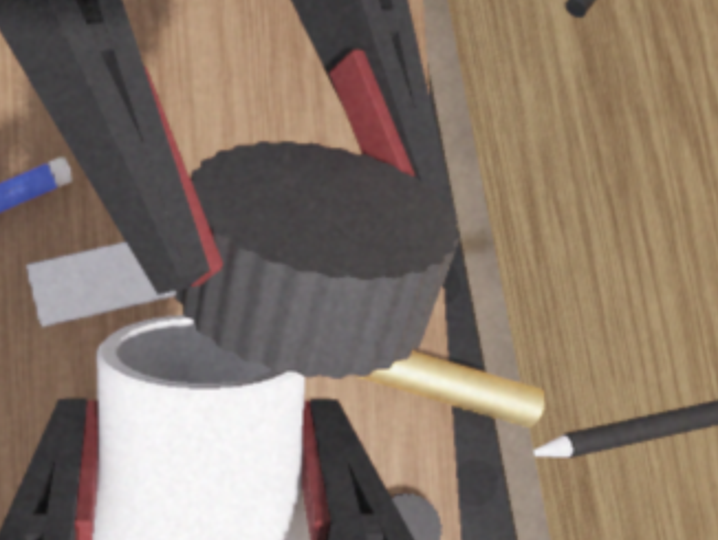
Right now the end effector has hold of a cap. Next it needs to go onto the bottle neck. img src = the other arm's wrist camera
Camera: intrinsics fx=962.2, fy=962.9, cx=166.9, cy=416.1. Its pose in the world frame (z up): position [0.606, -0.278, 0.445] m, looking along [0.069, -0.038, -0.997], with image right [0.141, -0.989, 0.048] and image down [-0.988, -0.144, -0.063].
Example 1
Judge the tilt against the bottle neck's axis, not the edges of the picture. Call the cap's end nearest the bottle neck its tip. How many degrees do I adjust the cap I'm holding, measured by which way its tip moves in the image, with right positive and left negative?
8°

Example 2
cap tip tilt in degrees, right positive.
-8

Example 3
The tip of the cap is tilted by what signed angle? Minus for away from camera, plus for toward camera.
-15°

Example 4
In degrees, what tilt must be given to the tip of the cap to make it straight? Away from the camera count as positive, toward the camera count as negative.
-15°

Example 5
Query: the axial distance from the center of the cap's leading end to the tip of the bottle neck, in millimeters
8 mm

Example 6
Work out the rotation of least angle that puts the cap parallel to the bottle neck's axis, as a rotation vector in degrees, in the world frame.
[-6, 15, 5]

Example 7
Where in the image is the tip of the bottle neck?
x=200, y=348

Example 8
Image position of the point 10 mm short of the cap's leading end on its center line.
x=317, y=227

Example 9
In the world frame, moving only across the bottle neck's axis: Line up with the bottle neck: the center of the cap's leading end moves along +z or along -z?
-z

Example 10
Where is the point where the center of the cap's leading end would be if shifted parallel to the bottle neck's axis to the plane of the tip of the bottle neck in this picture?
x=295, y=355

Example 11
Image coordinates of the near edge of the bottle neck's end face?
x=194, y=389

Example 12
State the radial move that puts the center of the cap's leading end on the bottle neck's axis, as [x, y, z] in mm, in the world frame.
[-0.6, 12.0, -2.5]

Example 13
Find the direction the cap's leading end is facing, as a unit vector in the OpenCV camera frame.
[-0.12, 0.75, 0.65]

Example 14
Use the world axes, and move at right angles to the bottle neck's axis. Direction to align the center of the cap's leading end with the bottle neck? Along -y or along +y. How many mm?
+y, 12 mm

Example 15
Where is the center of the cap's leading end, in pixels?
x=299, y=298
